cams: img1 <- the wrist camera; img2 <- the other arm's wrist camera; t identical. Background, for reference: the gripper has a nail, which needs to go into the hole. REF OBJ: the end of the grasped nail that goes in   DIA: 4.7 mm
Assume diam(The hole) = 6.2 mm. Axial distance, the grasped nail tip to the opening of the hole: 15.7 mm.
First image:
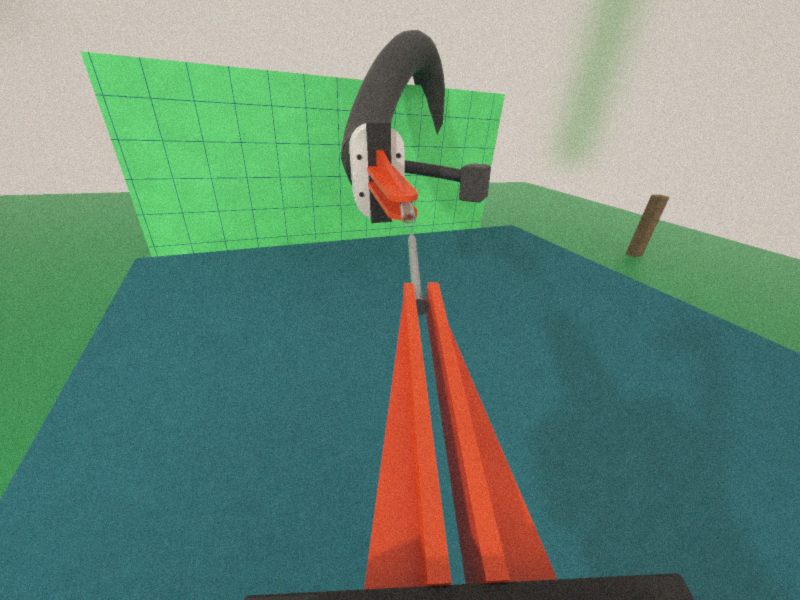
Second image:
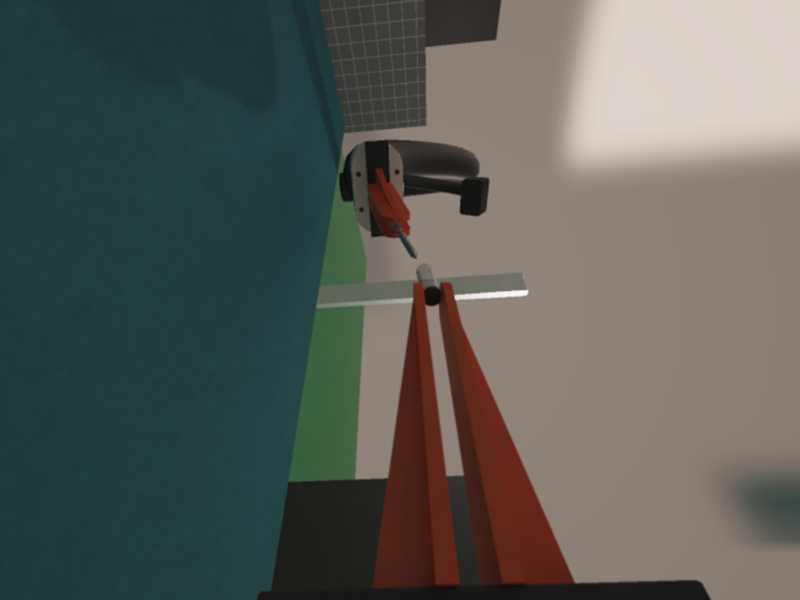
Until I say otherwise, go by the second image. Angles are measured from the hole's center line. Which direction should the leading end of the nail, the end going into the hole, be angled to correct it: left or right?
left

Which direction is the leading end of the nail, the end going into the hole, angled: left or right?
right
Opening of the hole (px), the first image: (408, 219)
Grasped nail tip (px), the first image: (411, 233)
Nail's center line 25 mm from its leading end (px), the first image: (413, 256)
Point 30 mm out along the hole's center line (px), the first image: (412, 239)
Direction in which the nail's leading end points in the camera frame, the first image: [-0.02, -0.68, 0.73]
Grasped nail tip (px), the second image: (416, 258)
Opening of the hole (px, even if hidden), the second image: (424, 271)
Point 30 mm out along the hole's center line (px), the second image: (417, 249)
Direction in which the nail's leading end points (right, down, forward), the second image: [0.19, 0.50, -0.85]
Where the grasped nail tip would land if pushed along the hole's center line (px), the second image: (419, 270)
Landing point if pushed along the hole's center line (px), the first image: (409, 223)

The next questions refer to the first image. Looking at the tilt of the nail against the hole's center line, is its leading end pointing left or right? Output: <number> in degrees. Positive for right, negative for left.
3
